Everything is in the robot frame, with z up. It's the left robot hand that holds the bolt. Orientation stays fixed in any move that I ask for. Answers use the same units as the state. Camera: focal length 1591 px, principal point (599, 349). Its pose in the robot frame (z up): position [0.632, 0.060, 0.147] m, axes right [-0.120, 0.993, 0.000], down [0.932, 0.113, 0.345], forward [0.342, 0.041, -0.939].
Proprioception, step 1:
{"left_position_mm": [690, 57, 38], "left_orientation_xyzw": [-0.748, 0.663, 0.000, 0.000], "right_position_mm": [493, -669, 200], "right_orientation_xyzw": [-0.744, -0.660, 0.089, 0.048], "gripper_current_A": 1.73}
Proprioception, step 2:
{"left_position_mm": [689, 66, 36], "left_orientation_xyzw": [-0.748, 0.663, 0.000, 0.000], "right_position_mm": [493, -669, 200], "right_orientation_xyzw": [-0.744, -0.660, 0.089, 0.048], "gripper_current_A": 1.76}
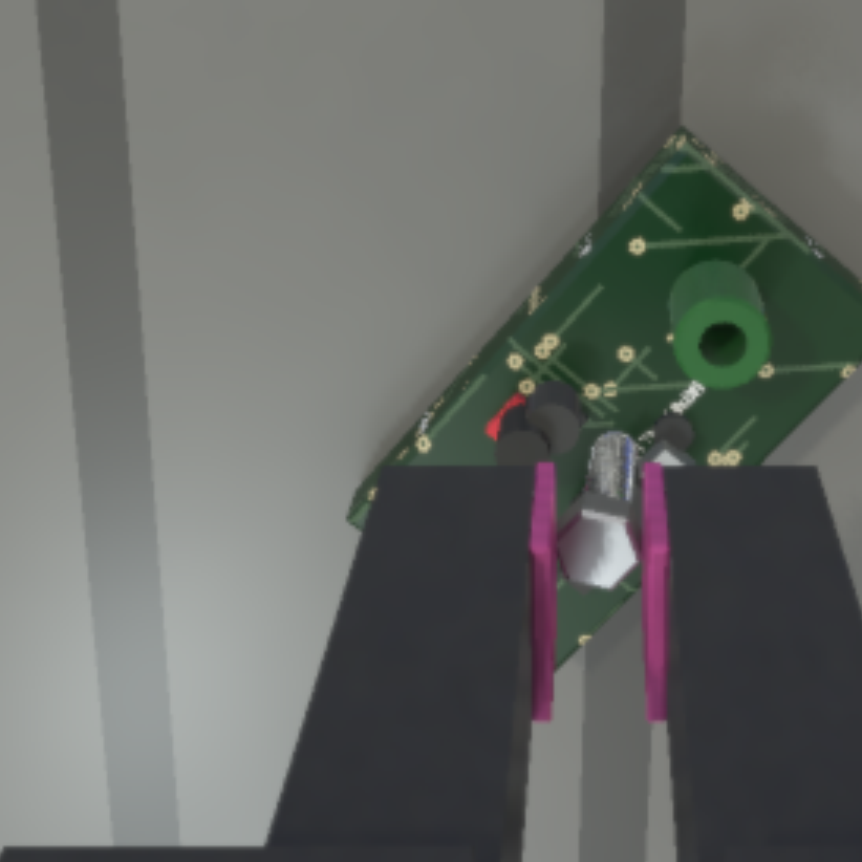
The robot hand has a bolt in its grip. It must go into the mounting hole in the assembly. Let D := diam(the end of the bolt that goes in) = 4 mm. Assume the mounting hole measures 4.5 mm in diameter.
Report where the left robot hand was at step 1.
[690, 57, 38]
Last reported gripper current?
1.76 A
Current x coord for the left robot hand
689 mm
